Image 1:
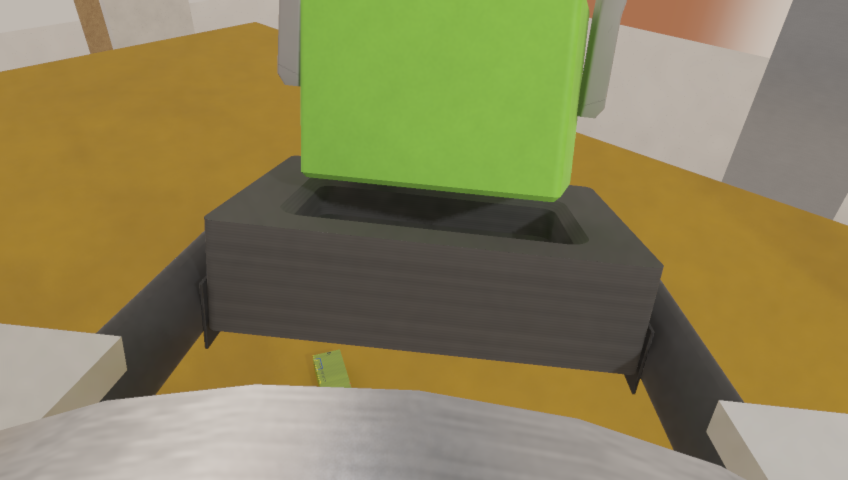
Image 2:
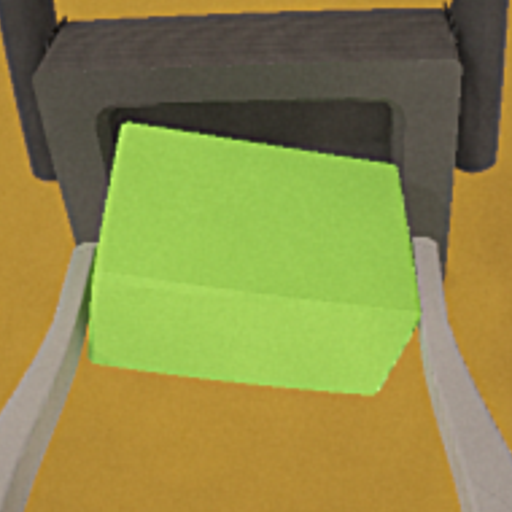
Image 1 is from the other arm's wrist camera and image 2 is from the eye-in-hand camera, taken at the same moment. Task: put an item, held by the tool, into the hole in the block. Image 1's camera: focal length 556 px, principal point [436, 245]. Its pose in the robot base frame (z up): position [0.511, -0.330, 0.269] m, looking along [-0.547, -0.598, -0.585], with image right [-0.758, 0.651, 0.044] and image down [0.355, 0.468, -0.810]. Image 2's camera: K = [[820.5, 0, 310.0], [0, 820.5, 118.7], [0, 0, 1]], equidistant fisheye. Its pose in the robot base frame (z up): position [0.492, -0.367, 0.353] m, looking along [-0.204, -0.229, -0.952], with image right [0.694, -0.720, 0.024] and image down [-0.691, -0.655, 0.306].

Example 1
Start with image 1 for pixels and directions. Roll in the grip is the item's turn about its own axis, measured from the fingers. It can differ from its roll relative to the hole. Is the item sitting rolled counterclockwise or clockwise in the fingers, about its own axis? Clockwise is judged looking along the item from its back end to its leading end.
clockwise

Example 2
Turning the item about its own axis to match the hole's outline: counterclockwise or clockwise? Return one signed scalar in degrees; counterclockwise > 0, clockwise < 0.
+16.1

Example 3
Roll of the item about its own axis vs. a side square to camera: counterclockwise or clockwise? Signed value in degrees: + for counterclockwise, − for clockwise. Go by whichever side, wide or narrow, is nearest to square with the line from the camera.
-16.8

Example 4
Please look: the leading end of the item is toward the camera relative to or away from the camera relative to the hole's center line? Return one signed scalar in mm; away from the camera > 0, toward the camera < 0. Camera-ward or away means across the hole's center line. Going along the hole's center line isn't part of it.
+0.6

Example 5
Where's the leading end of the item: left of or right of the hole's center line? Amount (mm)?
0.0 mm

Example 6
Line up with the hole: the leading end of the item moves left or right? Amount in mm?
0.0 mm

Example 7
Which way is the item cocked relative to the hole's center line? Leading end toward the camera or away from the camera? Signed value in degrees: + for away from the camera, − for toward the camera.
-6.3

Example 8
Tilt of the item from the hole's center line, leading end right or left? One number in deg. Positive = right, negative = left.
+2.7

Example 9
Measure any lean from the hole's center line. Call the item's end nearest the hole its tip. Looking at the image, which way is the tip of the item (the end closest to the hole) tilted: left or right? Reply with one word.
right
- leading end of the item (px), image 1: [439, 182]
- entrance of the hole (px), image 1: [436, 205]
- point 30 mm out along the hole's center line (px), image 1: [453, 47]
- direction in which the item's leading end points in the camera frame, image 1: [-0.06, 0.97, 0.24]
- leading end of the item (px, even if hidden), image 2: [250, 189]
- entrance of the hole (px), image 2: [251, 171]
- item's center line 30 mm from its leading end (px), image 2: [248, 322]
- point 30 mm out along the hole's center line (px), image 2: [239, 285]
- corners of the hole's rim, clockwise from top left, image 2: [103, 114], [394, 106], [391, 222], [127, 227]
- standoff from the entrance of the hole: 4.6 mm
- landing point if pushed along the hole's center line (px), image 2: [252, 173]
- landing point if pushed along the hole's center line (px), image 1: [436, 204]
